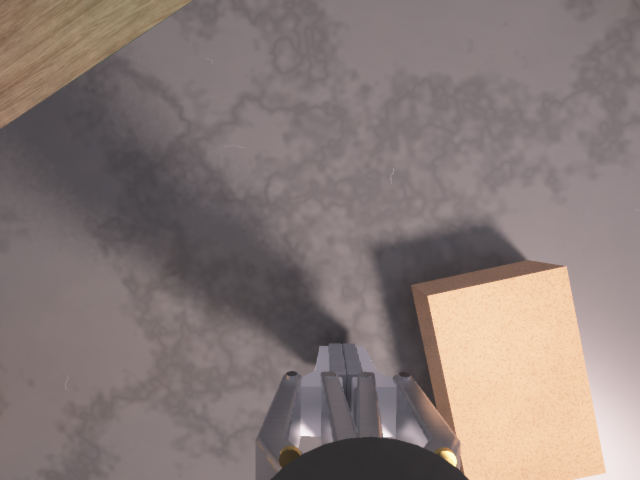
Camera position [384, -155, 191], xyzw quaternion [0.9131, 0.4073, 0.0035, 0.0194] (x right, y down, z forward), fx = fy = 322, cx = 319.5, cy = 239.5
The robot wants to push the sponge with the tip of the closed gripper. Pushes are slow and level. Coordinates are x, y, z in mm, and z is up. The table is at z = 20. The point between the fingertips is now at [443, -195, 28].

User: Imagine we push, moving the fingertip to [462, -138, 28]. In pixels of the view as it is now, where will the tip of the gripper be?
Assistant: [451, 318]

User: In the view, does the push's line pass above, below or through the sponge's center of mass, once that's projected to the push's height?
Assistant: Above it

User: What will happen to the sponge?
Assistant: It slides, and turns clockwise by about 25° (seen from above).

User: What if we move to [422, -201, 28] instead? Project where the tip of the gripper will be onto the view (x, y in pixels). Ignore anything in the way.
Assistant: [306, 343]

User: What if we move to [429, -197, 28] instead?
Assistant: [320, 348]

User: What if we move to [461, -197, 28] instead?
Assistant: [362, 394]

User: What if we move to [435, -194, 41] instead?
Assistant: [334, 363]

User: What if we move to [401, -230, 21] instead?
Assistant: [240, 344]
